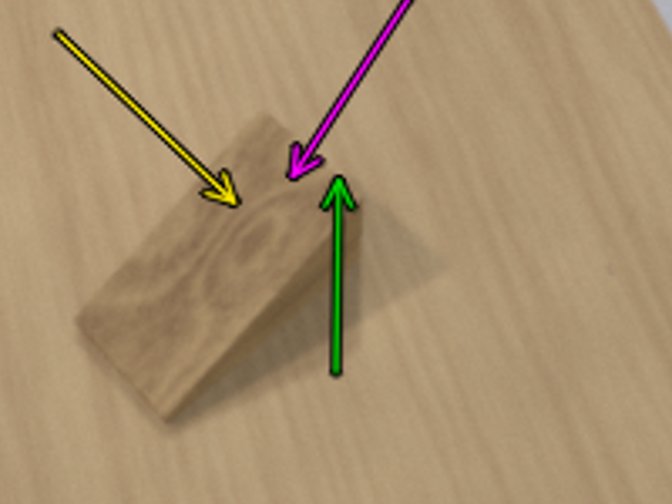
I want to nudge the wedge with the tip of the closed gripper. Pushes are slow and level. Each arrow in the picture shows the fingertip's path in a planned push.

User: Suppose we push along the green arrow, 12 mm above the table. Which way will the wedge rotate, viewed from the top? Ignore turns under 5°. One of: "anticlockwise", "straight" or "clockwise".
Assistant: anticlockwise
